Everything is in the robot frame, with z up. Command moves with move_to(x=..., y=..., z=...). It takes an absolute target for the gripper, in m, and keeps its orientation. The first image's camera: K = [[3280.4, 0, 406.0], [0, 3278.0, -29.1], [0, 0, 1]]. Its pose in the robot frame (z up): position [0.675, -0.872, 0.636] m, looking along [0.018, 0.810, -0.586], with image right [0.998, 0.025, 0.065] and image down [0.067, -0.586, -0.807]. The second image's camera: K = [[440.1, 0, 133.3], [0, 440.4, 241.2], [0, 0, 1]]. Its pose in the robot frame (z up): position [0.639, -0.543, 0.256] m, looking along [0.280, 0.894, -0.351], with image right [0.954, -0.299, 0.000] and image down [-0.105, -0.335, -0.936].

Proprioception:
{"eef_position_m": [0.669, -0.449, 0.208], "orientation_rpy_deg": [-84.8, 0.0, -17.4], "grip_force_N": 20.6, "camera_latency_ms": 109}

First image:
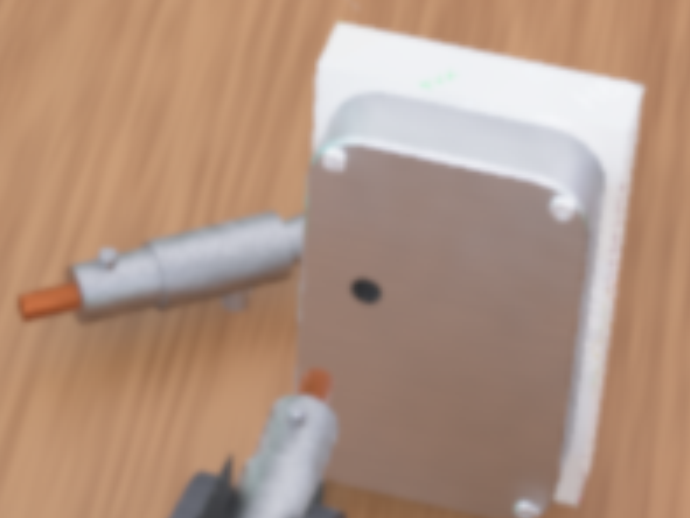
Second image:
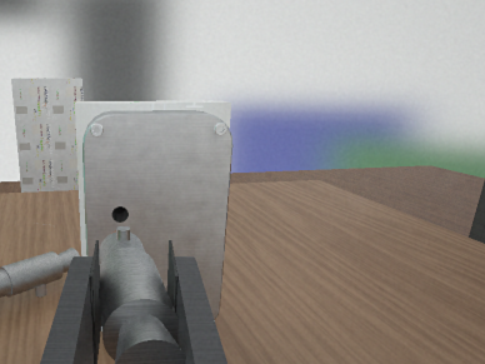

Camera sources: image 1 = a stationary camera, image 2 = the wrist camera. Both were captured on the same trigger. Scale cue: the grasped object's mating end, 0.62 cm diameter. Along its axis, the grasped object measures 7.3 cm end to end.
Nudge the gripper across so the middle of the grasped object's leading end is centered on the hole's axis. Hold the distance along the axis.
move_to(x=0.671, y=-0.449, z=0.208)
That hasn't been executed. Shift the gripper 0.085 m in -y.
move_to(x=0.669, y=-0.534, z=0.208)
